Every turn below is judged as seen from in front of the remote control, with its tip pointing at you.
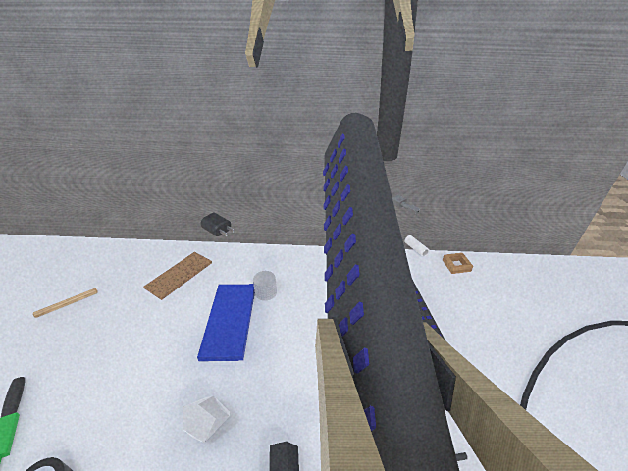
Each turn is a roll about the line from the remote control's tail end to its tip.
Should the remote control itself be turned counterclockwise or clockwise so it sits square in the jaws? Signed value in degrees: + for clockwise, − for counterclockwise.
17.0
